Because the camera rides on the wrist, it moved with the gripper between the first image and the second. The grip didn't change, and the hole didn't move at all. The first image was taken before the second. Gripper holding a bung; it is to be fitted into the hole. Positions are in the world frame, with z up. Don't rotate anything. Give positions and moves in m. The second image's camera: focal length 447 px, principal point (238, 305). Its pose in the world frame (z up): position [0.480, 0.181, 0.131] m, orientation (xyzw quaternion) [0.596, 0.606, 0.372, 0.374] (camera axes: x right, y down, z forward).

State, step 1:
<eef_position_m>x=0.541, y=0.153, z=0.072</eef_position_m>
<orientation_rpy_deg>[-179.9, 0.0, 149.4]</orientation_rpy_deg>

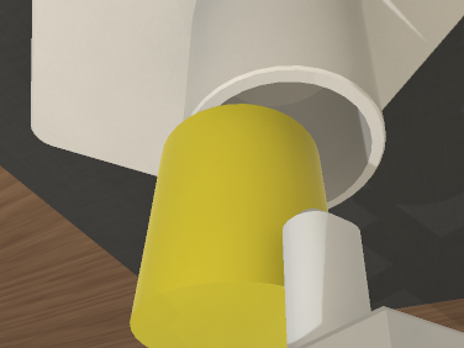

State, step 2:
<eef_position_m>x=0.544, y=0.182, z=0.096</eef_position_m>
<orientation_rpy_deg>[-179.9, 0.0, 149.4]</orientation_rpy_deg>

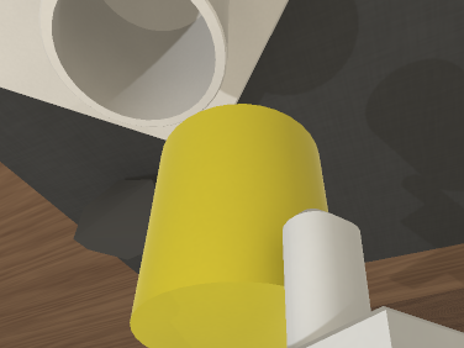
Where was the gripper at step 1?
x=0.541, y=0.153, z=0.072
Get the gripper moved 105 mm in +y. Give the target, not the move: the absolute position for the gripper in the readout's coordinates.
x=0.544, y=0.287, z=0.096
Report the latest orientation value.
[-179.9, 0.0, 149.4]
